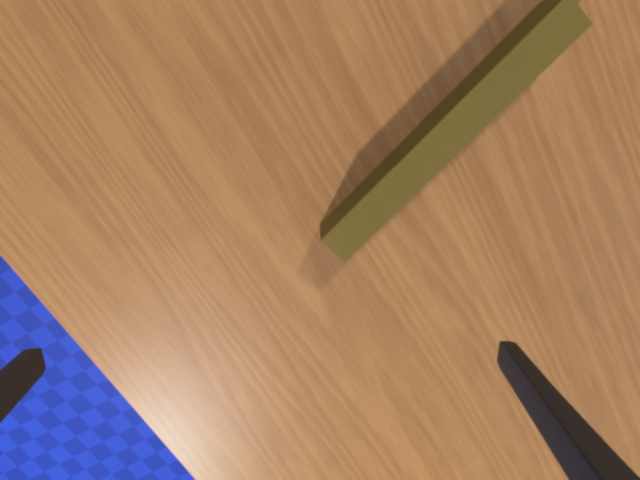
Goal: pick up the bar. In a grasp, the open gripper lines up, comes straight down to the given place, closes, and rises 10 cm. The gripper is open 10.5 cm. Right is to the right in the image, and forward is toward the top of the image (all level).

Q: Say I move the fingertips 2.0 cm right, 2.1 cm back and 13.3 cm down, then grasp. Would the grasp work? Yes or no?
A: No

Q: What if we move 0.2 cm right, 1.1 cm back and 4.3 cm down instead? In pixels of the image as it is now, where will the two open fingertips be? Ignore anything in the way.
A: [129, 309] and [452, 305]

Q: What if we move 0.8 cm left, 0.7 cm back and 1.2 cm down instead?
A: [40, 357] and [445, 351]

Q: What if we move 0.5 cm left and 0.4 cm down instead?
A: [32, 347] and [469, 341]

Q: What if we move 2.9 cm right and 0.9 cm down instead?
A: [179, 334] and [596, 328]
